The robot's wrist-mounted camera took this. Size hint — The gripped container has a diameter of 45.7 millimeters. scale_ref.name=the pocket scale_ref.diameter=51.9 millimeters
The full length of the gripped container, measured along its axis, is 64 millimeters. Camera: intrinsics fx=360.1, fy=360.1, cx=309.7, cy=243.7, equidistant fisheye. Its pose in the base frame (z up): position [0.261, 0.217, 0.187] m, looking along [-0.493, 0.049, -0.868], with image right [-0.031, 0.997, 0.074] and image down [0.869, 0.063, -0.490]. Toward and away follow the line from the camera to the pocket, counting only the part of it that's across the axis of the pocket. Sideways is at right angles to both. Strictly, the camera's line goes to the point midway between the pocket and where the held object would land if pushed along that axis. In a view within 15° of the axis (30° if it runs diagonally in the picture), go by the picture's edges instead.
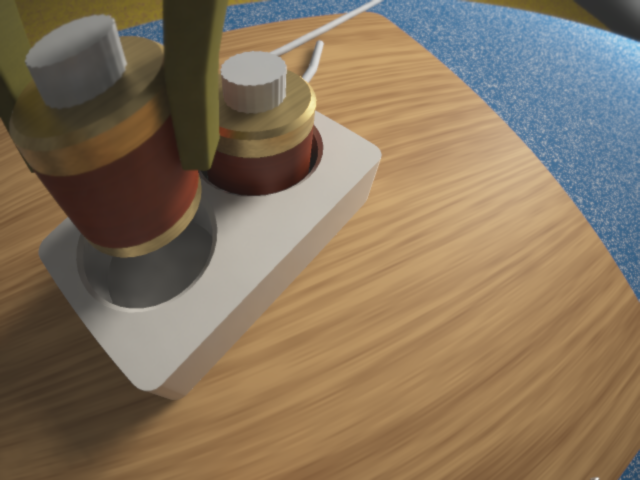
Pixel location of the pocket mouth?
(142, 238)
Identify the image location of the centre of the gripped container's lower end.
(139, 201)
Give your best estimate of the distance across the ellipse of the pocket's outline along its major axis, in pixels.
139 px
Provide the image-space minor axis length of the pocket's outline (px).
114 px
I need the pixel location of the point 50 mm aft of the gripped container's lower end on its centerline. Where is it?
(86, 85)
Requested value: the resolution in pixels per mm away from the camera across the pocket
2.2
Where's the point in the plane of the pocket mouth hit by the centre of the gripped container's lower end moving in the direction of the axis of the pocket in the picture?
(148, 218)
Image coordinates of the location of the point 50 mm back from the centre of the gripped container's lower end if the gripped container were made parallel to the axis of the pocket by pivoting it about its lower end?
(86, 85)
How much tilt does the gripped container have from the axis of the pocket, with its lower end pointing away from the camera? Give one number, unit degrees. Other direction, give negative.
0
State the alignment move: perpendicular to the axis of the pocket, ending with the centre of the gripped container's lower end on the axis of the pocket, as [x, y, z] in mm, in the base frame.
[8.4, -0.1, 0.0]
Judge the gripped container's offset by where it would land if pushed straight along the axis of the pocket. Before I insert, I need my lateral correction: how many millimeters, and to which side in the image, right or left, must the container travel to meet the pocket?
6 mm, left
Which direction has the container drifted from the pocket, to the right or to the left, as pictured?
It has drifted to the right.
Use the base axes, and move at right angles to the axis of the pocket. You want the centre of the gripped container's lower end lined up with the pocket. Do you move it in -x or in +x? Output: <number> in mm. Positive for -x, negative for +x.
-8
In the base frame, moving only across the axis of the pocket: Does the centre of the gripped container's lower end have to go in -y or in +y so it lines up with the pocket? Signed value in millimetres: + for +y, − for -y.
0
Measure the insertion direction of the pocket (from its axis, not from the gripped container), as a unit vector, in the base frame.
[0.00, 0.00, -1.00]
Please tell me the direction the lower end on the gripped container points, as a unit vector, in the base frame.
[0.00, 0.00, -1.00]
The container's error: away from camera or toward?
Away from the camera.
